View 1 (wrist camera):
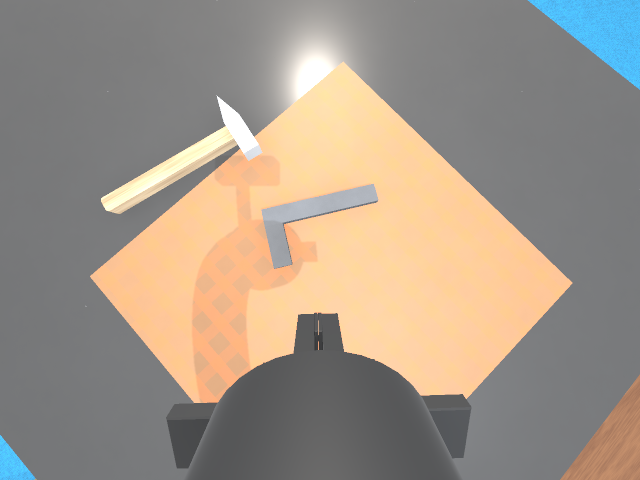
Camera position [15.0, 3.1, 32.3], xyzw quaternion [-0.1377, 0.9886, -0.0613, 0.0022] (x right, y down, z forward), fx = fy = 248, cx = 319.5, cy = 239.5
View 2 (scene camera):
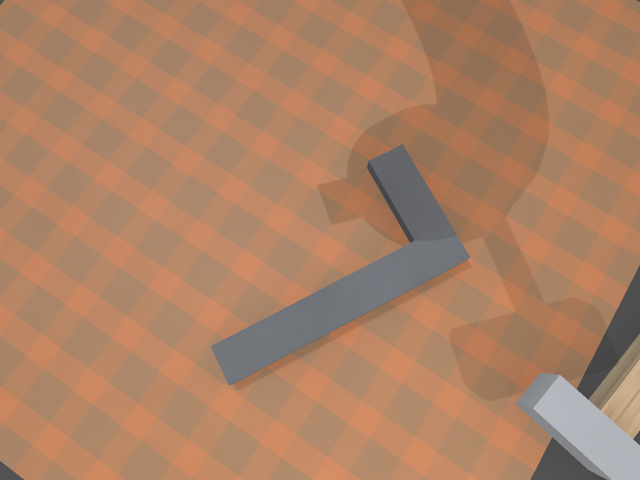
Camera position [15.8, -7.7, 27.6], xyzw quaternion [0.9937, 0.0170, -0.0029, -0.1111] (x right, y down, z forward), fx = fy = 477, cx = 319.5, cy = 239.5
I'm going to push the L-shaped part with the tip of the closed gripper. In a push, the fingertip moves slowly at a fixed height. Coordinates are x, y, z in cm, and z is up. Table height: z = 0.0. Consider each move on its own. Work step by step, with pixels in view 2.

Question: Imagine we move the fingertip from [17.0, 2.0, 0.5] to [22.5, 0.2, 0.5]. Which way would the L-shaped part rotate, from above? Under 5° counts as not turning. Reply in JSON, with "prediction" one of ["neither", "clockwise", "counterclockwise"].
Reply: Center of mass: [360, 272]
Path: [347, 184] to [438, 216]
Looking along the push, its line passes 4.8 cm left of the center of mass.
Pushing on the left turns it clockwise.
Answer: {"prediction": "clockwise"}

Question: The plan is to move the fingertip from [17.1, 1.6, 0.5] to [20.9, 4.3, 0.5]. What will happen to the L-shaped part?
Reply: Center of mass: [360, 272]
Path: [348, 188] to [412, 149]
Looking along the push, its line passes 4.6 cm left of the center of mass.
Pushing on the left turns it clockwise.
Answer: It slides, and turns clockwise by about 20° (seen from above).
